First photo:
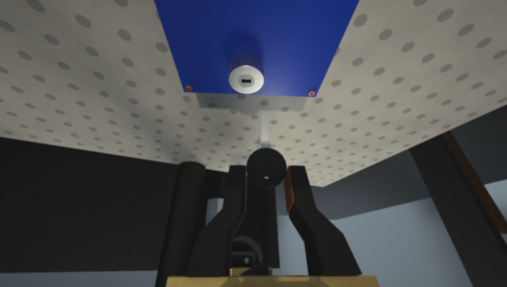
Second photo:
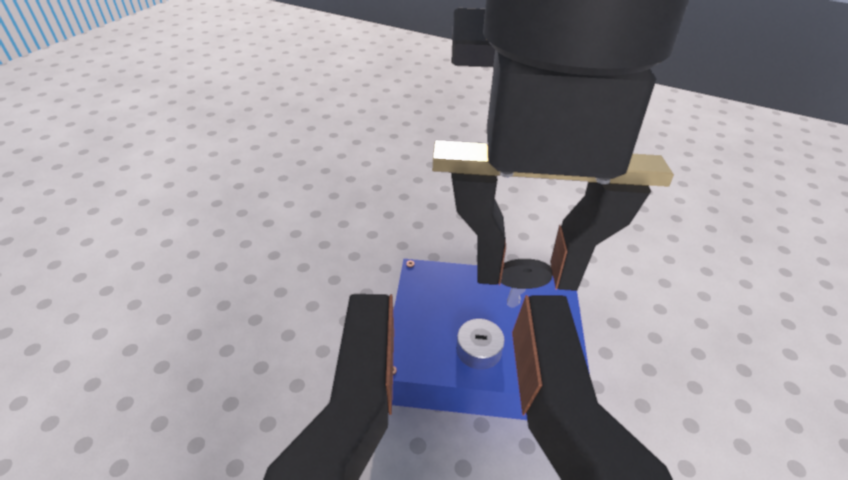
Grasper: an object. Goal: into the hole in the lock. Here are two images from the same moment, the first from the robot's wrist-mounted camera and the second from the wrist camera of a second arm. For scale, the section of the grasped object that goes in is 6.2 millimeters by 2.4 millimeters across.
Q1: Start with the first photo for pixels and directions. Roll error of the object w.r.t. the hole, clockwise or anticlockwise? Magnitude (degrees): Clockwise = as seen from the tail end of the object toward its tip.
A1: anticlockwise, 2 degrees

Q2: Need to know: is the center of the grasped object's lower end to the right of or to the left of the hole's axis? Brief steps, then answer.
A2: Tip at (265, 112), hole at (246, 81)
Gap along the axis ≈ 29.7 mm
Pushed straight in, it lands at (264, 81)
Its miss has a component of 17.7 px to the right
Scale that way ≈ 1.37 px/mm
Offset = 17.7 / 1.37 = 12.9 mm
So: right

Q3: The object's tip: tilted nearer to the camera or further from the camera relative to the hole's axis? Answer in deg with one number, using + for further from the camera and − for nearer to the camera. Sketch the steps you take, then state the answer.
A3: If it were straight, the object would be seen about 50° from end-on
It's seen about 67° from end-on
Its tail end leans 67 - 50 = 17° further from the camera, so its tip points nearer to the camera
So: -17

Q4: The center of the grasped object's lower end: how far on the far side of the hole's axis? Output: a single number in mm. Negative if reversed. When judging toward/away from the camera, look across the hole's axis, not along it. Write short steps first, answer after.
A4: The first photo: tip at (265, 112), hole at (246, 81)
The second photo: tip at (512, 305), hole at (481, 337)
Let g be the gap along the axis, d the offset away from the first photo's camera, and s the offset to the right in the first photo
s ≈ 12.9 mm
In the first photo it looks 19.4 mm out along the axis: 0.66 g + 0.75 d - 0.05 s = 19.4
In the second photo it looks 19.1 mm out along the axis: 0.59 g - 0.79 d + 0.16 s = 19.1
Solving: g = 29.7 mm, d = 0.6 mm
So: 0.6

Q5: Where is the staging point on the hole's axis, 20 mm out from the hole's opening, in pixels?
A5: (246, 101)

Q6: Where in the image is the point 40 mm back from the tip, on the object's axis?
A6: (266, 174)

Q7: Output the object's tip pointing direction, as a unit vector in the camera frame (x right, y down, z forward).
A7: [0.00, -0.97, 0.25]

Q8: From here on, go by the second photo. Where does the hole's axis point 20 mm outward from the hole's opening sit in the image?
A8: (484, 315)

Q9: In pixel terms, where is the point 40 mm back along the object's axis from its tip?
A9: (526, 270)

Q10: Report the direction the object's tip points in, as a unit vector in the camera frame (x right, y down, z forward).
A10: [0.00, 0.50, 0.87]

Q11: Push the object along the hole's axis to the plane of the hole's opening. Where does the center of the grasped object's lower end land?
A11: (504, 338)

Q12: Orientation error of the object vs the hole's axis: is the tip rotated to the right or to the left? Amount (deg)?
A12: left, 3 degrees
